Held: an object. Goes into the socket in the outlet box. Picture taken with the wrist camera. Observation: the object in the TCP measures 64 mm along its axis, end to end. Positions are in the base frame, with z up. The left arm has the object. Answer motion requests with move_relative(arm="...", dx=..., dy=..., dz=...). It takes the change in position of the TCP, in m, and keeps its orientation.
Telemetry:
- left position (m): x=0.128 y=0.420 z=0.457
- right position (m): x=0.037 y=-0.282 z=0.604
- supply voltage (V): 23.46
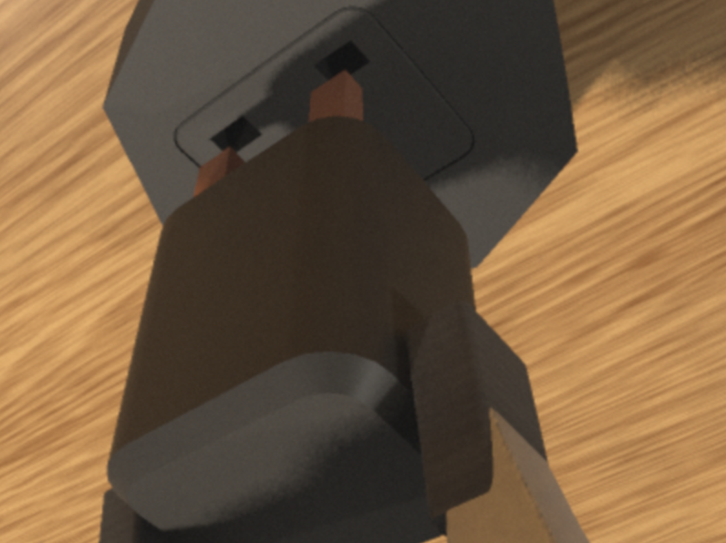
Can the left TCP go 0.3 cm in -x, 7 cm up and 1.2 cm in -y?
move_relative(arm="left", dx=-0.003, dy=-0.012, dz=0.070)

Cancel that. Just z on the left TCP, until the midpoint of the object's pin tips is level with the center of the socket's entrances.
move_relative(arm="left", dx=0.000, dy=0.000, dz=-0.011)
